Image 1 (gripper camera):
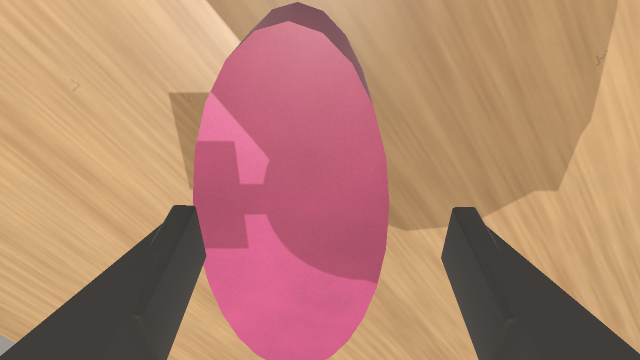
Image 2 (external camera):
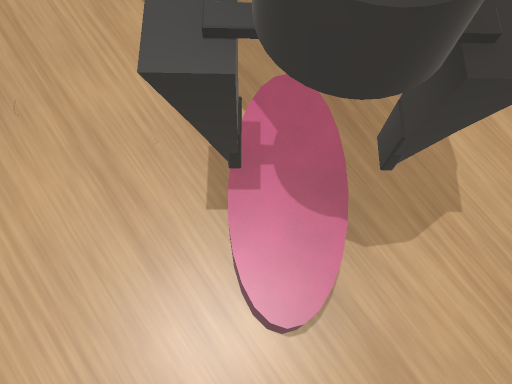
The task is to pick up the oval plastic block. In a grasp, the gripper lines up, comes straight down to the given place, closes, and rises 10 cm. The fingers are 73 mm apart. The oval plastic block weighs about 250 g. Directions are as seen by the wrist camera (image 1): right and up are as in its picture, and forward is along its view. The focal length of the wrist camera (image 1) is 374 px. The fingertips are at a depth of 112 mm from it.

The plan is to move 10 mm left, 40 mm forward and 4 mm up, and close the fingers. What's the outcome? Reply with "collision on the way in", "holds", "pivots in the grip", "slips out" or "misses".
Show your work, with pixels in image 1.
Open fingertips: (207, 207) and (387, 209)
Their height above the table: 13 mm
Way in: clear.
The fingers overlap it by 24 mm from their tips.
Width at the pads: 65 mm
Once gripped, the pads press on it head-on.
Weight: about 250 g
Center of mass: (295, 214), 2 mm horizontally from the middle of where it's gripped
The pads can hold that.
Answer: holds

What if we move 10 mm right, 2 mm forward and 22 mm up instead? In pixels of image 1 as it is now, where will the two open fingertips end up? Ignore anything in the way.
(237, 160) and (478, 161)

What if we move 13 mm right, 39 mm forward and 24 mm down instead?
(265, 278) and (446, 280)

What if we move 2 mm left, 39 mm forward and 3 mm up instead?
(227, 211) and (409, 212)

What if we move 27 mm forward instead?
(225, 221) and (420, 223)
